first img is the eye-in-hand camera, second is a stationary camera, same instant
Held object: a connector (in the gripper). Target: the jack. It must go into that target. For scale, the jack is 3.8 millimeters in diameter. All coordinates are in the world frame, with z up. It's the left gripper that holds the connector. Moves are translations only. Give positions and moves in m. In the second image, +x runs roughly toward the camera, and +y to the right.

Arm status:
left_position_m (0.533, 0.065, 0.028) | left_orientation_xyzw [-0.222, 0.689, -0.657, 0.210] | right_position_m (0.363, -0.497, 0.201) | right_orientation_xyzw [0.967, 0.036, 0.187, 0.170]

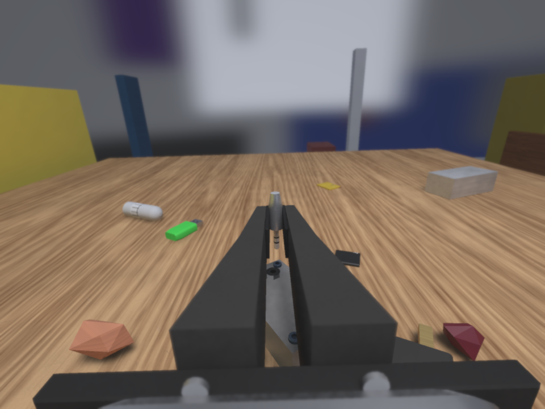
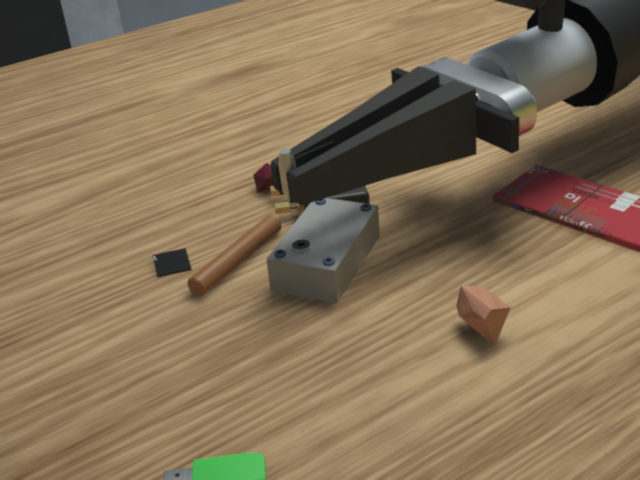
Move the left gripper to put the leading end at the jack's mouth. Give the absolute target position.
(0.535, 0.067, 0.011)
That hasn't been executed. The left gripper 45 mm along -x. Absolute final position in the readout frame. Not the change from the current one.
(0.488, 0.065, 0.028)
